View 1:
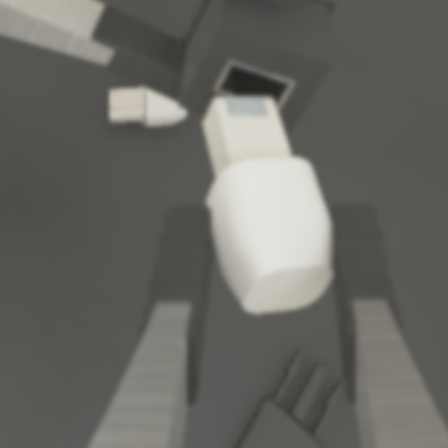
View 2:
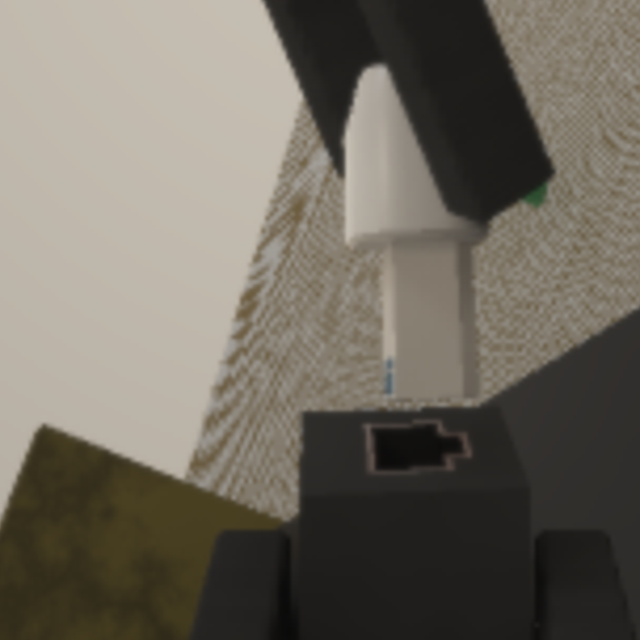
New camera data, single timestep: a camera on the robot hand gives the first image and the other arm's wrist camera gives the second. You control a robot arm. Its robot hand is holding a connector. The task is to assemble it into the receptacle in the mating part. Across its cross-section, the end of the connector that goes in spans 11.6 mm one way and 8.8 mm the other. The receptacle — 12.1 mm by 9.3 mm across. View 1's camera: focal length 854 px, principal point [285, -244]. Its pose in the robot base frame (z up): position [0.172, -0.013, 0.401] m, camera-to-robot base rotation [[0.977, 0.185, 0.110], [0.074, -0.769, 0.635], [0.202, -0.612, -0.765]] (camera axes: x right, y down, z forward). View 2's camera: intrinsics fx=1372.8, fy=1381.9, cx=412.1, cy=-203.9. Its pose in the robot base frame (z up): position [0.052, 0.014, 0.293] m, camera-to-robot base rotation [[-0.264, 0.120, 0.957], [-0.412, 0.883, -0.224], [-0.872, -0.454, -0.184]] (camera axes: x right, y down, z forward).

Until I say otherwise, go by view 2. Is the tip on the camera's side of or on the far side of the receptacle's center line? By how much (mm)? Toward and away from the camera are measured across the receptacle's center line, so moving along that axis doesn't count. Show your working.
View 2: tip at [422, 400], receptacle at [407, 446]
View 1: tip at [237, 109], receptacle at [254, 86]
Let g be the gap along the axis, d the offset away from view 2's camera, and s the offset to the right in view 2
s ≈ 1.6 mm
In view 2 it looks 4.2 mm out along the axis: 0.94 g + 0.34 d = 4.2
In view 1 it looks -2.8 mm across the axis (right is positive): 0.91 d - 0.42 s = -2.8
Solving: g = 5.3 mm, d = -2.3 mm
Final answer: 2.3 mm to the camera's side
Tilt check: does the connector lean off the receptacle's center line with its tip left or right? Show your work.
Tip at [422, 400]
20 mm back along its center line: [415, 195]
If it were straight, that would be at [421, 197]
The difference has a component of 6.1 px left
At about 9.51 px/mm, that's 6.1 / 9.51 = 0.6 mm
Its back end leans asin(0.6 / 20) = 2° that way, so its tip points right
Final answer: right
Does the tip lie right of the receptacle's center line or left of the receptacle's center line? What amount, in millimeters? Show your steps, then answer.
Tip at [422, 400], receptacle at [407, 446]
Gap along the axis ≈ 5.3 mm
Pushed straight in, it lands at [423, 455]
Its miss has a component of 15.8 px right
Scale that way ≈ 9.8 px/mm
Offset = 15.8 / 9.8 = 1.6 mm
Final answer: 1.6 mm right
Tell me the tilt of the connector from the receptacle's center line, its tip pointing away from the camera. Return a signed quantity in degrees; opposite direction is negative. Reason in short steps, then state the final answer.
If it were straight, the connector would be seen about 72° from end-on
It's seen about 90° from end-on
Its back end leans 90 - 72 = 18° away from the camera, so its tip points towards the camera
Final answer: -18
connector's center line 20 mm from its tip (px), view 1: [266, 211]
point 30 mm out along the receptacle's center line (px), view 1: [247, 232]
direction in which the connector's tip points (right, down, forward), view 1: [-0.28, -0.50, 0.82]
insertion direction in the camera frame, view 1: [0.00, -0.42, 0.91]
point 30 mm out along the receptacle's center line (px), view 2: [405, 147]
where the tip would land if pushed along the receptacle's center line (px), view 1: [239, 87]
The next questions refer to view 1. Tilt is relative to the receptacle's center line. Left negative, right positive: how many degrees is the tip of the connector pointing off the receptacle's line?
-17°
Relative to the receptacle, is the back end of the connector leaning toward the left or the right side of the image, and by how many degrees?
Toward the right side, 17 degrees
